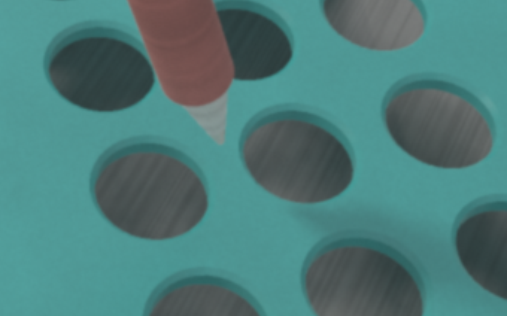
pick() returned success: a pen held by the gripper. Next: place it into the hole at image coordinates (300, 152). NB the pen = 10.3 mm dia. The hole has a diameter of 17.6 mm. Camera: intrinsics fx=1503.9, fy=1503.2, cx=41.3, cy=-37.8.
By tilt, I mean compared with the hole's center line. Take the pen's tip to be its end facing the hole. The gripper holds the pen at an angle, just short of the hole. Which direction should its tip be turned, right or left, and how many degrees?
Left, 16 degrees
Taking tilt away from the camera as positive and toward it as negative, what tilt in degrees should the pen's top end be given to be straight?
+9°
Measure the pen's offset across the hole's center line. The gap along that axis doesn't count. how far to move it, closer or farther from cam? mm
farther, 12 mm
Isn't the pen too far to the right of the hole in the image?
No
